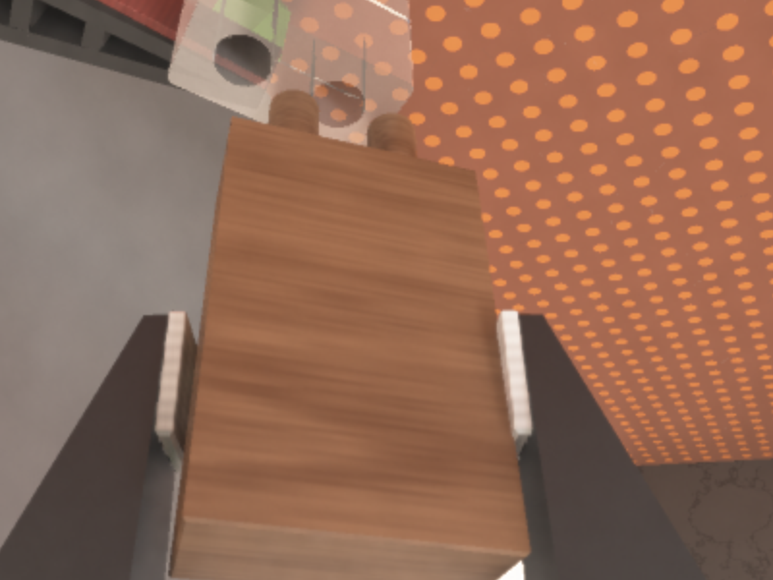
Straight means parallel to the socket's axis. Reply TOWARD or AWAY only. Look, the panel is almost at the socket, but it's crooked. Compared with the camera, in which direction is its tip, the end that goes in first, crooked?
AWAY

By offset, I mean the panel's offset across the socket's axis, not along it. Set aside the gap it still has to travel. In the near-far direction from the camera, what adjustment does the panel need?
Move it nearer the camera.

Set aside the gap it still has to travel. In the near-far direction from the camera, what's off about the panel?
It's too far from the camera.

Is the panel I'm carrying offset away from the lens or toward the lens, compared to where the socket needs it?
It's offset away from the lens.

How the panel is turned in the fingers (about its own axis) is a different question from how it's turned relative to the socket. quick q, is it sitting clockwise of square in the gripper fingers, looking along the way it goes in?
yes

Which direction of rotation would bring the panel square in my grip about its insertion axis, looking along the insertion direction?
Counterclockwise

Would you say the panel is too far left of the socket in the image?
No

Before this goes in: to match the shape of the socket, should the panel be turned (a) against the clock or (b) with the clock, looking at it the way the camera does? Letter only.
b

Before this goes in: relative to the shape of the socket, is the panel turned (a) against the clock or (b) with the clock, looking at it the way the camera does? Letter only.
a

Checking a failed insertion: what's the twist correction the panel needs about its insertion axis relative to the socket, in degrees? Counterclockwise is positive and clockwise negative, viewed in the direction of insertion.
-13.1°
